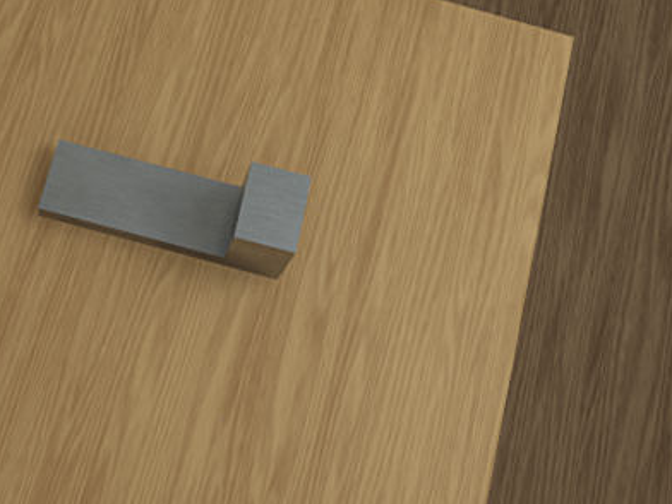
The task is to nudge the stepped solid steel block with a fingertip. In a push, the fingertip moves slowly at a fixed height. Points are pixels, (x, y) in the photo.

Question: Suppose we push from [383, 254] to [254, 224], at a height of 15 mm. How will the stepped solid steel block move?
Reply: It slides along with almost no turn.
